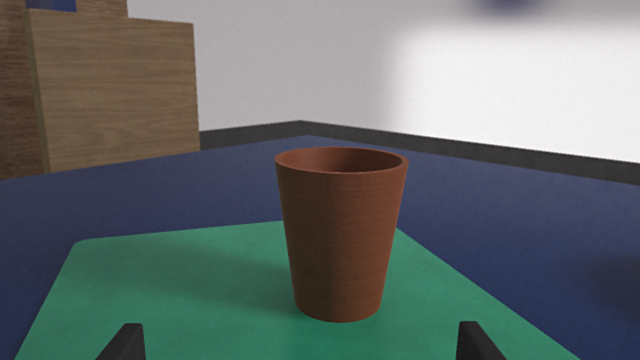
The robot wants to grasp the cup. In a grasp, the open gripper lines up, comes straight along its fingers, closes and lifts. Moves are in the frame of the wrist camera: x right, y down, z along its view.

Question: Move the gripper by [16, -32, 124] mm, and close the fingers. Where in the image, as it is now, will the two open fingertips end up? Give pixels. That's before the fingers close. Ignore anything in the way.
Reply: [256, 215] and [419, 215]

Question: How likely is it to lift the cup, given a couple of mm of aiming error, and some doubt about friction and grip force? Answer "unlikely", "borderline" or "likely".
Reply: likely

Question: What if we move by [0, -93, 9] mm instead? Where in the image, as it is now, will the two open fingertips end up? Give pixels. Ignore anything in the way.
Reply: [156, 54] and [448, 58]

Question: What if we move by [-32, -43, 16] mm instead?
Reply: [70, 207] and [351, 207]
